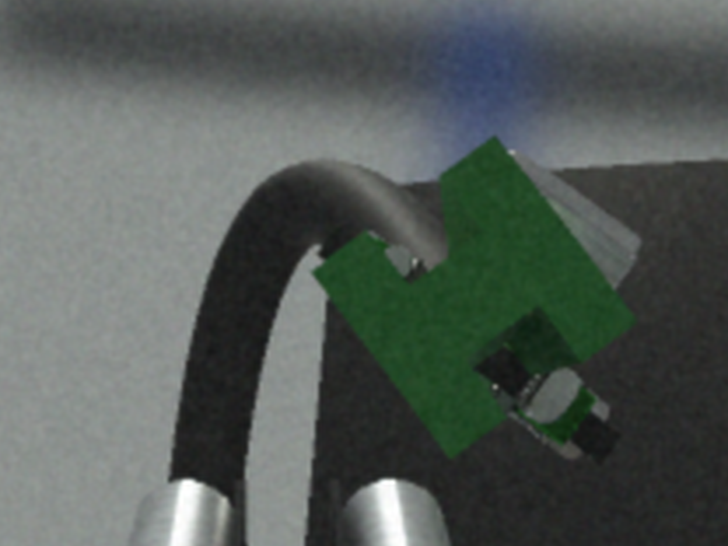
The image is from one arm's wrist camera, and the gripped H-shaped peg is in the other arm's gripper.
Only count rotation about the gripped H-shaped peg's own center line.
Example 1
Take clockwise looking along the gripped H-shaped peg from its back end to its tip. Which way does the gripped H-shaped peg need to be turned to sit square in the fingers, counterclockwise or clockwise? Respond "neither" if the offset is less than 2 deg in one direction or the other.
Clockwise

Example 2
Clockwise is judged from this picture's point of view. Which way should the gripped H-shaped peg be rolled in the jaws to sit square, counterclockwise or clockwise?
Counterclockwise

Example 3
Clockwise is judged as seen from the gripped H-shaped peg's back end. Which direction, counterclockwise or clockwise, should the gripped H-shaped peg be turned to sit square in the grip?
Clockwise

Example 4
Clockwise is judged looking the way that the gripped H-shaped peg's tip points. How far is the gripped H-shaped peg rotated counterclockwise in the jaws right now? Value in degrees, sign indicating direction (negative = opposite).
17
